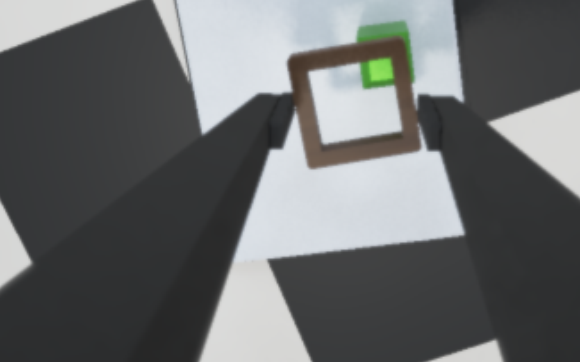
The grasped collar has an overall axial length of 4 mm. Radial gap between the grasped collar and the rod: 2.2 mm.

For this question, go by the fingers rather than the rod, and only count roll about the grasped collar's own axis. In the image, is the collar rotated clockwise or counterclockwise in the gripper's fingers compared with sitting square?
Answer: counterclockwise
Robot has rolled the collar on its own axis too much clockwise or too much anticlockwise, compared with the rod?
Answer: anticlockwise
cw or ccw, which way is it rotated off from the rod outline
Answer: ccw
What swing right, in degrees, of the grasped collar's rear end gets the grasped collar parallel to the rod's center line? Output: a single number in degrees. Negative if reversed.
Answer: -2
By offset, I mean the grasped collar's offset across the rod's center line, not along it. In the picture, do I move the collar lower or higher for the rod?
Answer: Move it higher in the picture.
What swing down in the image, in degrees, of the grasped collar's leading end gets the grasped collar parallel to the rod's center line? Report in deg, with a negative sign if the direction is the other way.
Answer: 1
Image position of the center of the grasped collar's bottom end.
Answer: (355, 99)
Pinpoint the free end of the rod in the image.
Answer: (385, 62)
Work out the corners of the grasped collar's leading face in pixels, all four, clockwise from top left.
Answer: (287, 53), (403, 33), (420, 143), (309, 162)
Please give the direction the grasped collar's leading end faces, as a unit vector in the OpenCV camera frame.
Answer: [-0.02, -0.22, 0.98]
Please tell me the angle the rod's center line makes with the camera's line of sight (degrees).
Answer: 11
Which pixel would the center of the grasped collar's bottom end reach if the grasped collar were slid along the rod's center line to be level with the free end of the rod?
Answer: (356, 89)
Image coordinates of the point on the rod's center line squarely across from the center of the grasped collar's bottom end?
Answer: (386, 70)
